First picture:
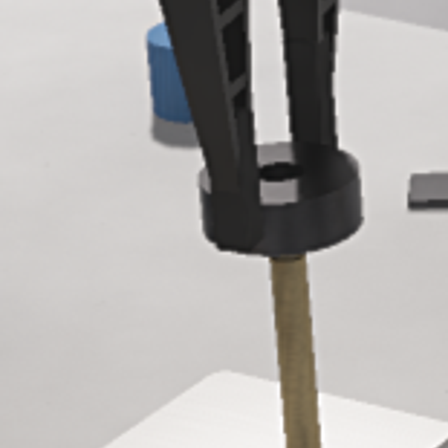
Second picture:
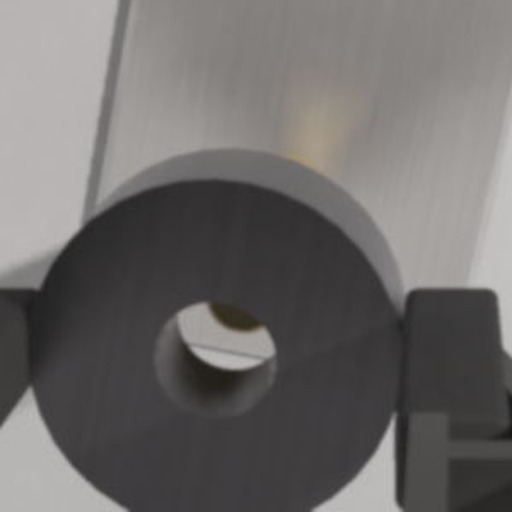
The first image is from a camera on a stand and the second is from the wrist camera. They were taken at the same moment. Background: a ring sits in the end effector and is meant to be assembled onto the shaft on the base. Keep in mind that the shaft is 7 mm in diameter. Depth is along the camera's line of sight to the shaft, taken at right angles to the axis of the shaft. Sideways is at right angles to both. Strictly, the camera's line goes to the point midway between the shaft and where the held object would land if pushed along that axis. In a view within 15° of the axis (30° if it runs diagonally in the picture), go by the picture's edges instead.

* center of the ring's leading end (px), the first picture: (283, 224)
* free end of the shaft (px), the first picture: (287, 252)
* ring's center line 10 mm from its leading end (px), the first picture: (278, 174)
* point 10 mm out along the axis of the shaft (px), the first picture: (283, 203)
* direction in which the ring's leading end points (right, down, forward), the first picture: [0.11, 0.95, 0.30]
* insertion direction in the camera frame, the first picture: [0.11, 0.95, 0.30]
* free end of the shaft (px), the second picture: (242, 299)
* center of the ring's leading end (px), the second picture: (233, 315)
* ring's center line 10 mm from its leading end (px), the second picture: (216, 358)
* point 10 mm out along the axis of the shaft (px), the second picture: (226, 338)
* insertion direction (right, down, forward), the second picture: [0.00, -0.20, 0.98]
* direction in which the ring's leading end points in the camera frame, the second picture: [0.00, -0.20, 0.98]
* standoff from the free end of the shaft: 5.6 mm
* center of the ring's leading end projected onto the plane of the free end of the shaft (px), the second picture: (242, 294)
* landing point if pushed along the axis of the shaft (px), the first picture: (285, 252)
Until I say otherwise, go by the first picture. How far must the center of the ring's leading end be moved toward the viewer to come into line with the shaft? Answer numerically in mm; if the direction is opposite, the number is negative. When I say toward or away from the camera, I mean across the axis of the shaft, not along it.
0.2
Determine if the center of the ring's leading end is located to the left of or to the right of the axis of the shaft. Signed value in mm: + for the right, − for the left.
-0.4
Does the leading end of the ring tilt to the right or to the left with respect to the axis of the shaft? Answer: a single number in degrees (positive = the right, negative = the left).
0
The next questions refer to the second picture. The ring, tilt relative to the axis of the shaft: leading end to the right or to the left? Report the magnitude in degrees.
0 degrees
